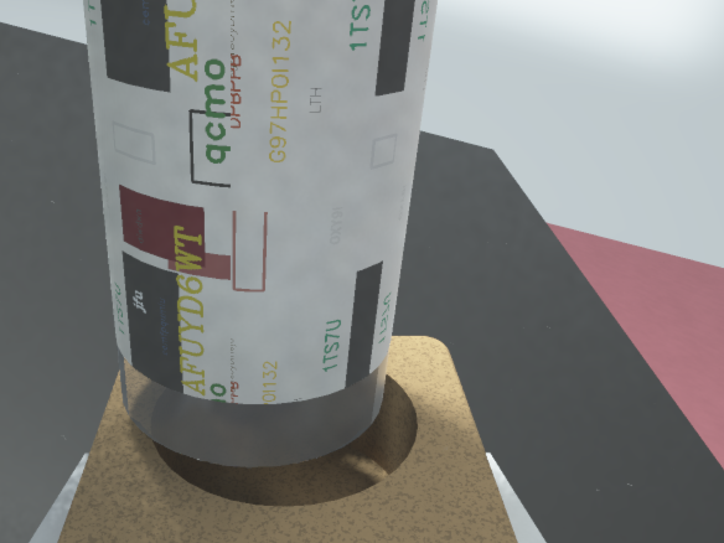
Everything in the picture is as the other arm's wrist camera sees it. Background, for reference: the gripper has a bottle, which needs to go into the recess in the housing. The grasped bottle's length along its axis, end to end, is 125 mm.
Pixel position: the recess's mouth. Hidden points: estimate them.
[284, 413]
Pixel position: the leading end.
[253, 389]
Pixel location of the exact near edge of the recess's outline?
[288, 506]
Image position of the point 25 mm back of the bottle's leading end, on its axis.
[255, 292]
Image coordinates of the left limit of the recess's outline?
[151, 415]
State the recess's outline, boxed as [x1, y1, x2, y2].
[150, 345, 417, 505]
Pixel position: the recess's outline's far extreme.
[280, 345]
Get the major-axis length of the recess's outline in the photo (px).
267
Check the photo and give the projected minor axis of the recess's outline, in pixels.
160
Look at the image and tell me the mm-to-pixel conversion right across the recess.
4.4
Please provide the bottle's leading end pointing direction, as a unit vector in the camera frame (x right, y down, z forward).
[-0.04, 0.84, 0.53]
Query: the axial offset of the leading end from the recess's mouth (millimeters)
3.4
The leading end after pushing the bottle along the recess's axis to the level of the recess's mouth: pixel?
[253, 401]
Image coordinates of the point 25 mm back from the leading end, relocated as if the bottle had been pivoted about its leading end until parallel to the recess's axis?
[250, 292]
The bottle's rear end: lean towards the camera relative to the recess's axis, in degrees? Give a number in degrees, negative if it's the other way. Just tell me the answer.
0
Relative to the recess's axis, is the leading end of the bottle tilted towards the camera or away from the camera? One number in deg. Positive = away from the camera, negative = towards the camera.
0
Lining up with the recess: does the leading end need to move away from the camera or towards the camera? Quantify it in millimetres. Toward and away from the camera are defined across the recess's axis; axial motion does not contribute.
4.9 mm towards
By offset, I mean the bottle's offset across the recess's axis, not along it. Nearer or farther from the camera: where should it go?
nearer
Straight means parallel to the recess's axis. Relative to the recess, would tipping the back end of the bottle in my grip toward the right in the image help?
No
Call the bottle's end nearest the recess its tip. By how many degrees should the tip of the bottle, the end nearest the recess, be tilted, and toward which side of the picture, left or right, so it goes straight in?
2° to the right
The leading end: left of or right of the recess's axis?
Left
